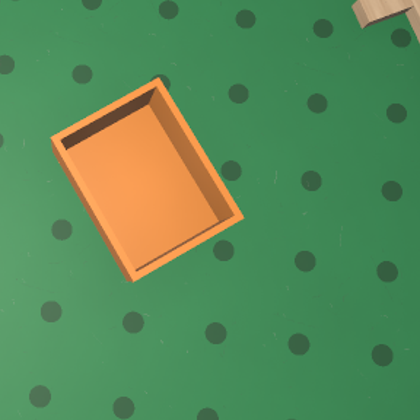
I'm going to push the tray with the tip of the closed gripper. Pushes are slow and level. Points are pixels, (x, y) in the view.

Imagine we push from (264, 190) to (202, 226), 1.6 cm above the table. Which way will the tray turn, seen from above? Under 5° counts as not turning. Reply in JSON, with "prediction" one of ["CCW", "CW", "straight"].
{"prediction": "CW"}
